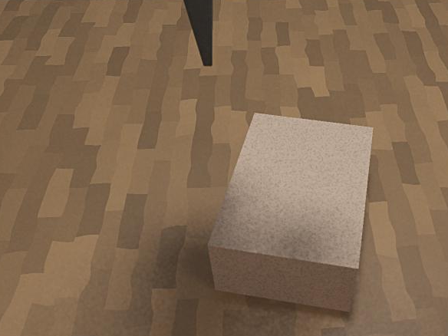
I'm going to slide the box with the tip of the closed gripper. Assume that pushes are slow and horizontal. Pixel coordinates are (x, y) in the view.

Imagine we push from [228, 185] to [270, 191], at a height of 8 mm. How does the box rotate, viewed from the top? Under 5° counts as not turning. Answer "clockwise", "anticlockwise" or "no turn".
clockwise
